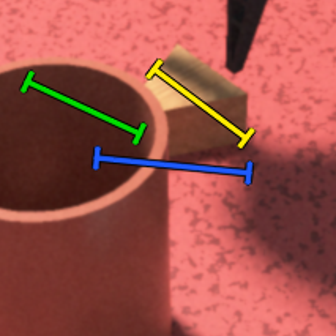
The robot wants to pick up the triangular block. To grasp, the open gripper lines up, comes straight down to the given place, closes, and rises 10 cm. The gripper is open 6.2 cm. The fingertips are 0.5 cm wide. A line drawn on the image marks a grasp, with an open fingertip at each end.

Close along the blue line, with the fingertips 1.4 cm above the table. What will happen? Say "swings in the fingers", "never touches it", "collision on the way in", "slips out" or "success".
never touches it
